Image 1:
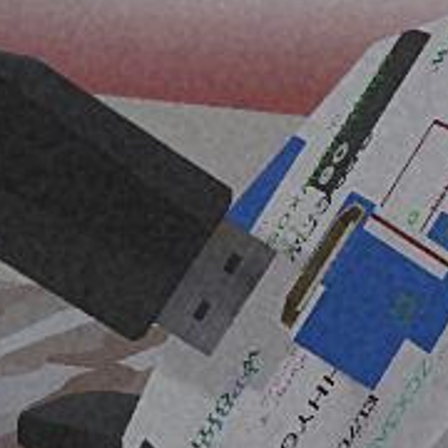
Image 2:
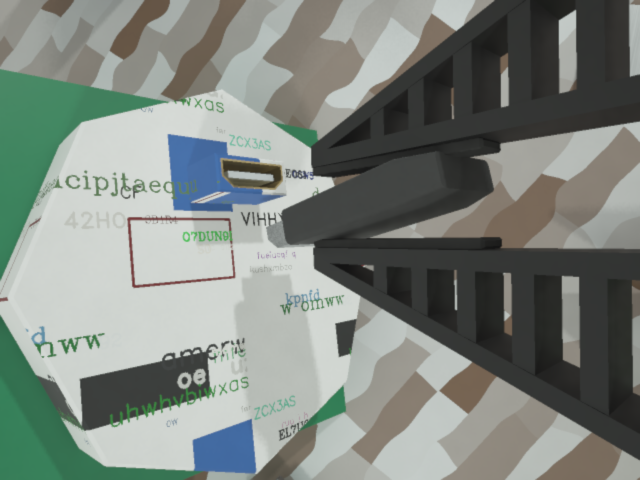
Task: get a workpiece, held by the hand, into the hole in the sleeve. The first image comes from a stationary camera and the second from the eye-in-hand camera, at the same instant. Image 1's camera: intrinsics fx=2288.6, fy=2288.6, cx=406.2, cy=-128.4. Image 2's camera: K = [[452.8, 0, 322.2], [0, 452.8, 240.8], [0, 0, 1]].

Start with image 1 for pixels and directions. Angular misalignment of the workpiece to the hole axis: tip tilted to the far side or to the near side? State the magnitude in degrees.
Far side, 6°
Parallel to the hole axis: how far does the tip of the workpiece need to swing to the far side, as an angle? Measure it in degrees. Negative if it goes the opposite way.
-6
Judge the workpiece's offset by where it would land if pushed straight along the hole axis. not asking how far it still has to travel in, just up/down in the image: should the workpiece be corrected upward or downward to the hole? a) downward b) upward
b
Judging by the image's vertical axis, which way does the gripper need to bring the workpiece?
Up
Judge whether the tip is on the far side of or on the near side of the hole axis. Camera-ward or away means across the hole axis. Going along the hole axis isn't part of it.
Far side
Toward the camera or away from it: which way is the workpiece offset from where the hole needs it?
Away
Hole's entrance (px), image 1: (320, 262)
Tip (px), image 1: (237, 299)
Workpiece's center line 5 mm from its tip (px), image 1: (204, 278)
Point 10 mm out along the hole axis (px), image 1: (248, 217)
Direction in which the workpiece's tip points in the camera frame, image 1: [0.71, 0.56, 0.43]
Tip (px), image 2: (293, 237)
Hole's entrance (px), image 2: (253, 175)
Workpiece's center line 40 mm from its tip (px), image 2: (453, 177)
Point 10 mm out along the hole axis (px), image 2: (284, 163)
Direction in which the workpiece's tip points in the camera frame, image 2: [-0.66, 0.22, 0.72]
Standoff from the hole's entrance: 0.5 mm
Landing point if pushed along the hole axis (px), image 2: (292, 237)
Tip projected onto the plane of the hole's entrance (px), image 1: (240, 301)
